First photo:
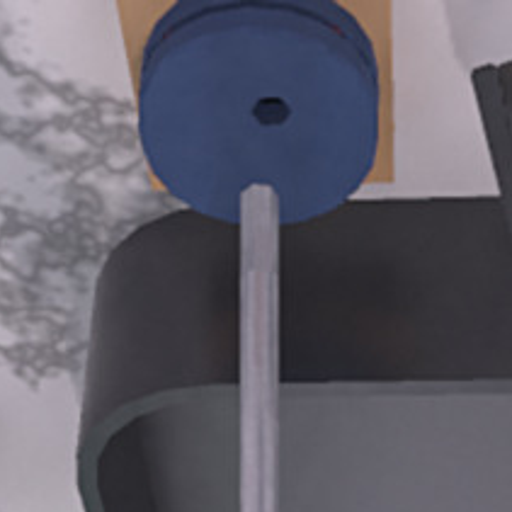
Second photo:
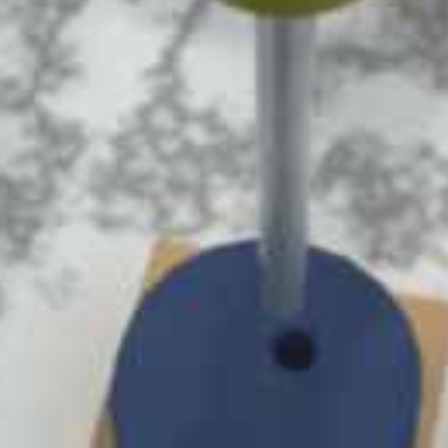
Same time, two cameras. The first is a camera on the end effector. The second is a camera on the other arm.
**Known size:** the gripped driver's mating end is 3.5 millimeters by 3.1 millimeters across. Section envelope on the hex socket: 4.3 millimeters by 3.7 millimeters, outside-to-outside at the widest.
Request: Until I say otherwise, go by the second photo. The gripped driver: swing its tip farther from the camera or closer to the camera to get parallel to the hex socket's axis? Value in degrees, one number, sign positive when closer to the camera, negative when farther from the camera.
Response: 9
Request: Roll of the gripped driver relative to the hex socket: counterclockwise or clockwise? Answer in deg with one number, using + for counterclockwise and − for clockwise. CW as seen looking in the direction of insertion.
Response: -14
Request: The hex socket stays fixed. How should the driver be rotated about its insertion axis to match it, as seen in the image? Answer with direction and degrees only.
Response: counterclockwise 14 degrees
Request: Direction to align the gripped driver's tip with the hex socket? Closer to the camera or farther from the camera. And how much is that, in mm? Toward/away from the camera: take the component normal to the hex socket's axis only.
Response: farther, 1.0 mm
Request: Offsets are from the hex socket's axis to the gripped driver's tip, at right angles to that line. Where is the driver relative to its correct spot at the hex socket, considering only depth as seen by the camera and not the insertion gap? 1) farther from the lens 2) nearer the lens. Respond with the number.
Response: 2
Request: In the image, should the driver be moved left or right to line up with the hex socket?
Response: Right
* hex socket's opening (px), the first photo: (271, 111)
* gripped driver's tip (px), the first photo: (259, 193)
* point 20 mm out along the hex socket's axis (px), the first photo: (262, 262)
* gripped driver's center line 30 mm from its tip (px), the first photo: (259, 463)
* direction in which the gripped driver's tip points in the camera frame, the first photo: [0.00, -0.94, 0.34]
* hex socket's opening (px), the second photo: (294, 349)
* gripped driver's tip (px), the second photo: (282, 300)
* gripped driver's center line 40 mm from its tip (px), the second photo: (285, 58)
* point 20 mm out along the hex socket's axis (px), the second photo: (298, 220)
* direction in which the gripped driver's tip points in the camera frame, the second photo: [0.08, 0.49, 0.87]
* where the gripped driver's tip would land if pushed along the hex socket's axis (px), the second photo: (280, 360)
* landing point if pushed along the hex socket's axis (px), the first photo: (263, 120)
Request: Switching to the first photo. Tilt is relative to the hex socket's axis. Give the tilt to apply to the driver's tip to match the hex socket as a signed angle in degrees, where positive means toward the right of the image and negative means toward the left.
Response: +3°
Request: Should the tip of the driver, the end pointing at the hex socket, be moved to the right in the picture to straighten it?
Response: Yes
